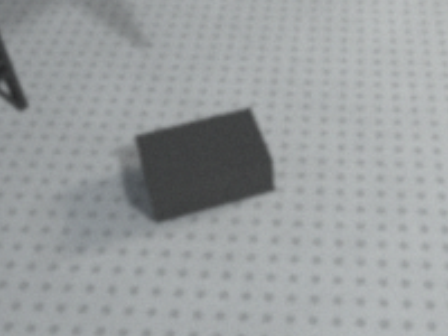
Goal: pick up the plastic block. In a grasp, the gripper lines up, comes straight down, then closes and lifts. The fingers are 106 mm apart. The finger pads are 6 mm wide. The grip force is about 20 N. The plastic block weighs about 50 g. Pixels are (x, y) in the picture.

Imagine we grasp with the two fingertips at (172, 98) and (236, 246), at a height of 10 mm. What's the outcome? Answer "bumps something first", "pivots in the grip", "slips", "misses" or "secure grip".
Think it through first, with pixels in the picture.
Way in: clear.
The fingers overlap it by 13 mm from their tips.
Width at the pads: 38 mm
Once gripped, the pads press on it head-on.
Weight: about 50 g
Center of mass: (205, 163), 2 mm horizontally from the middle of where it's gripped
The pads can hold that.
Answer: secure grip
